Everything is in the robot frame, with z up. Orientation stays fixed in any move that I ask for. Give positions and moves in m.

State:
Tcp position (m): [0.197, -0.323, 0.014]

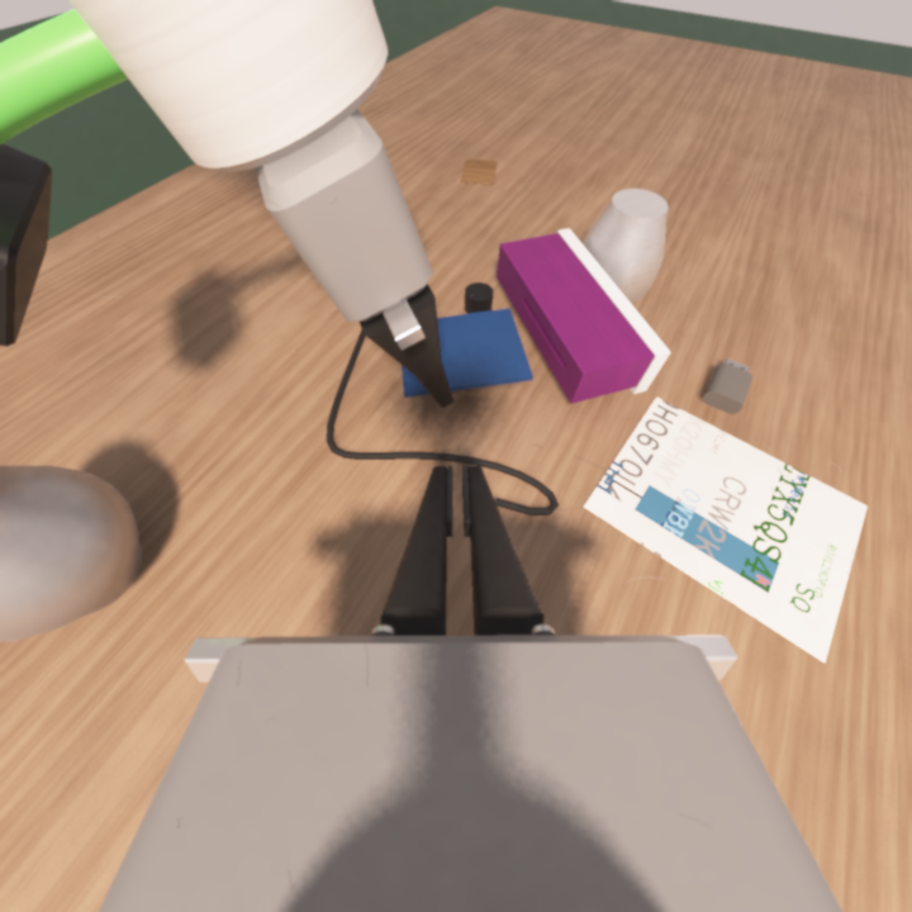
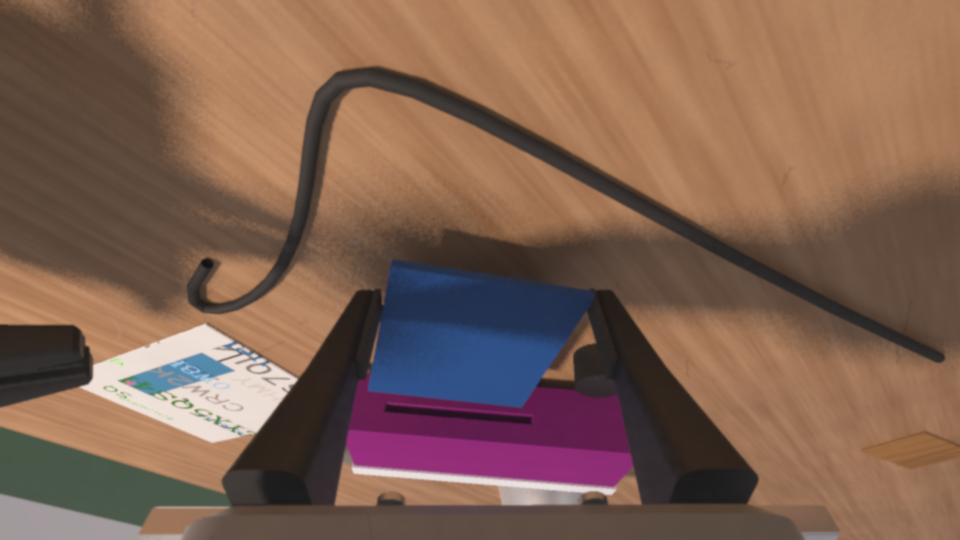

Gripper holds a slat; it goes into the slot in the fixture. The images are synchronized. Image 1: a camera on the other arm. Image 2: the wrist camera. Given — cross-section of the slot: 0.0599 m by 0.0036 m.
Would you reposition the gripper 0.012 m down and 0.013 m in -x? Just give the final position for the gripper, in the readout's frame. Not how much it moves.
[0.184, -0.323, 0.002]
